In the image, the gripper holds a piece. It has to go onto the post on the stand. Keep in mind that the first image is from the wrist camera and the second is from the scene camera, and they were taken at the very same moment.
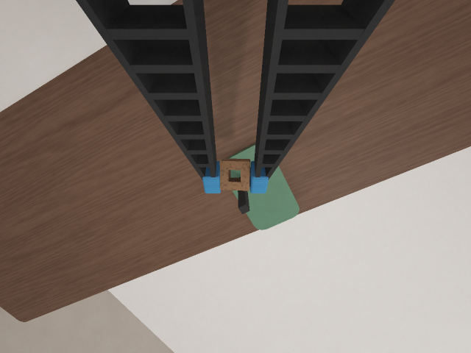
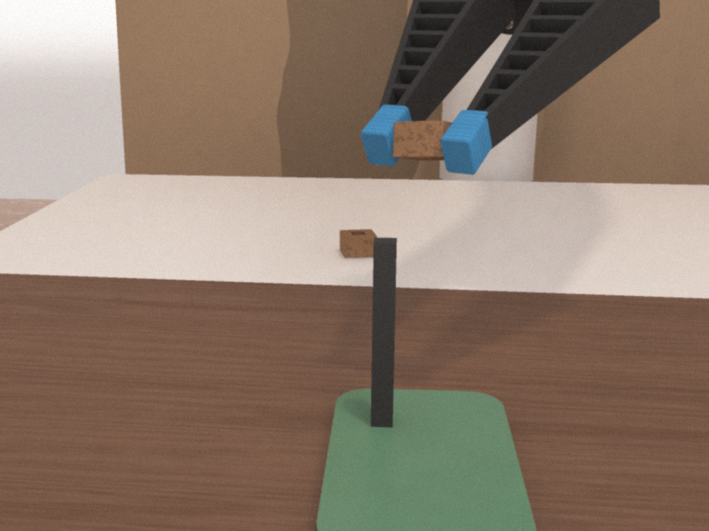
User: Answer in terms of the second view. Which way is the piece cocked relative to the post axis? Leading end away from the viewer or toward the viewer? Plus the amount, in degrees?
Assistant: 12° toward

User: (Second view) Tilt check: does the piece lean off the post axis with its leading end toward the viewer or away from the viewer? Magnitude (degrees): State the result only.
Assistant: 12° toward

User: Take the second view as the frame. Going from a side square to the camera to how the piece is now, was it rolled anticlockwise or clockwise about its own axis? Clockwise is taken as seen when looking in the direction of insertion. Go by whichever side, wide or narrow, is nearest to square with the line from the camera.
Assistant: clockwise

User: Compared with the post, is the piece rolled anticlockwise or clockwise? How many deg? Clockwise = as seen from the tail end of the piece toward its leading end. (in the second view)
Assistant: 29° clockwise

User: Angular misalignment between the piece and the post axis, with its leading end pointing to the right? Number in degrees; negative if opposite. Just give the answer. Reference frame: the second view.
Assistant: 0

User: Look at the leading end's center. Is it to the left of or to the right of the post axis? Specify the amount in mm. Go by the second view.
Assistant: 12.0 mm right

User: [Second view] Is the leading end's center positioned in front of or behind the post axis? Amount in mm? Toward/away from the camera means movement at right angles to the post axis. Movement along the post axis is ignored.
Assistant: 35.3 mm behind

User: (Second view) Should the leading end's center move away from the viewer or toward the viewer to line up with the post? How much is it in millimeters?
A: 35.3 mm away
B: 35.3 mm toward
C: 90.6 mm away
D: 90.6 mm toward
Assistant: B
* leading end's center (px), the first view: (236, 172)
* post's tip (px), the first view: (244, 209)
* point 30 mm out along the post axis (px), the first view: (245, 235)
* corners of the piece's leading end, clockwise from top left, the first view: (222, 158), (250, 158), (249, 186), (222, 185)
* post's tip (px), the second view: (385, 240)
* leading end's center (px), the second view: (428, 158)
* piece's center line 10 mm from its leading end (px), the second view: (430, 125)
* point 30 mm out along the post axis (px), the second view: (387, 130)
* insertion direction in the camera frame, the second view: [-0.01, 0.96, 0.27]
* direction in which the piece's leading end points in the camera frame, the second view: [-0.03, 1.00, 0.06]
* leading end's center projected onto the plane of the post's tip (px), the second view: (427, 213)
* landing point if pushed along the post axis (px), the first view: (236, 162)

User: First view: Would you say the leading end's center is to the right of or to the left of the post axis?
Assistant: left

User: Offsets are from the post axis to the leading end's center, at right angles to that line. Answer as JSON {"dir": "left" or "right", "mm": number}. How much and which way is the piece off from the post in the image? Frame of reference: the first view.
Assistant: {"dir": "left", "mm": 4.0}
